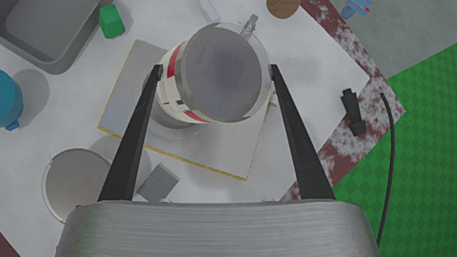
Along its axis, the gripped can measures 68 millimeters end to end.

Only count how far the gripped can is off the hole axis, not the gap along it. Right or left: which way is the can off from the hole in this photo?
It's off to the right.

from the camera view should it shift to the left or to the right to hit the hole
to the left

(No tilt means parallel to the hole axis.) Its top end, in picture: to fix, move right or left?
left

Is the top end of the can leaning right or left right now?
Right

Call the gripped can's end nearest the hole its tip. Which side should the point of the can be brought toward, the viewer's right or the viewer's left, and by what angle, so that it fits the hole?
The viewer's right, 15°

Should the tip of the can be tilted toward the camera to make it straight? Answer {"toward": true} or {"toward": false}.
{"toward": true}

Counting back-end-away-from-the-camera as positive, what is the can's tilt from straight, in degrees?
-4 degrees
